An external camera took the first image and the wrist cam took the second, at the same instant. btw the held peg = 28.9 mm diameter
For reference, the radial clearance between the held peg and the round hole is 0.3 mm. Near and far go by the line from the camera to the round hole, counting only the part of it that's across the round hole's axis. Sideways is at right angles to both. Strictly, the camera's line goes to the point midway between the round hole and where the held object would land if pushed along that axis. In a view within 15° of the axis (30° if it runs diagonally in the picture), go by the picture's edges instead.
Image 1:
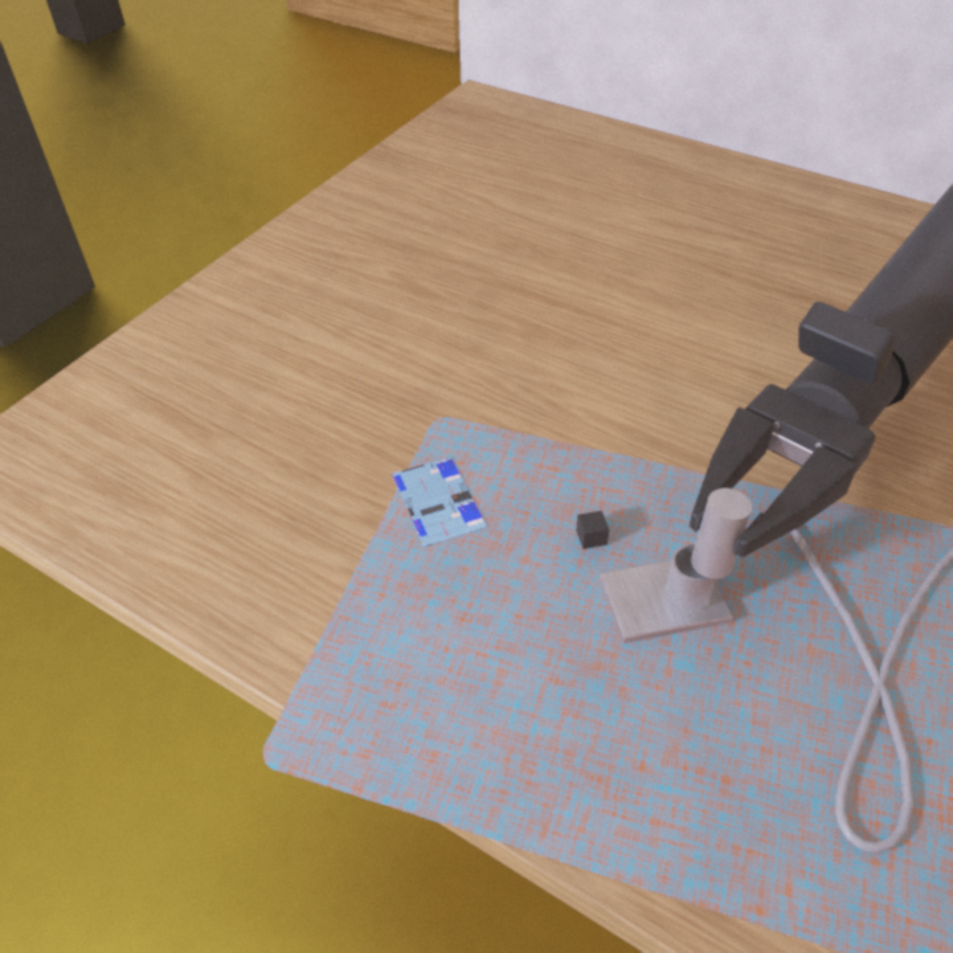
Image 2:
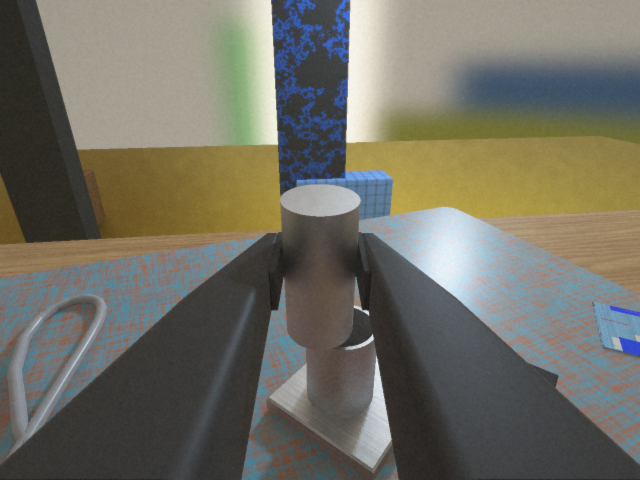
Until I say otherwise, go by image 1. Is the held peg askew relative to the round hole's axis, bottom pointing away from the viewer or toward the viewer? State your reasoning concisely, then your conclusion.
Bottom at (711, 563)
50 mm back along its center line: (726, 514)
If it were straight, that would be at (724, 518)
The difference has a component of 4.2 px away from the viewer
At about 1.1 px/mm, that's 4.2 / 1.1 = 3.8 mm
Its upper end leans asin(3.8 / 50) = 4° that way, so its bottom points toward the viewer
Answer: toward
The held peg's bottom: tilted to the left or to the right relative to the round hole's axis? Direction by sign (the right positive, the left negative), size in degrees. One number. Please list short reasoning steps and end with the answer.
Bottom at (711, 563)
50 mm back along its center line: (726, 514)
If it were straight, that would be at (724, 518)
The difference has a component of 1.8 px to the right
At about 1.53 px/mm, that's 1.8 / 1.53 = 1.2 mm
Its upper end leans asin(1.2 / 50) = 1° that way, so its bottom points to the left
Answer: -1
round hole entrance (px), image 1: (695, 562)
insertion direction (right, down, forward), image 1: [0.02, 0.68, 0.74]
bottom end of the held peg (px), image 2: (319, 325)
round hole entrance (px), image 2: (341, 324)
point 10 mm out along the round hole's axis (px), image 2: (342, 306)
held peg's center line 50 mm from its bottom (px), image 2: (320, 224)
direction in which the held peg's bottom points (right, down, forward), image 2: [0.00, 0.87, 0.49]
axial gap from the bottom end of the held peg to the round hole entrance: 2.9 mm
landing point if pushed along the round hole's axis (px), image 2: (319, 330)
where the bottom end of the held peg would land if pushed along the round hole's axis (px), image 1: (711, 565)
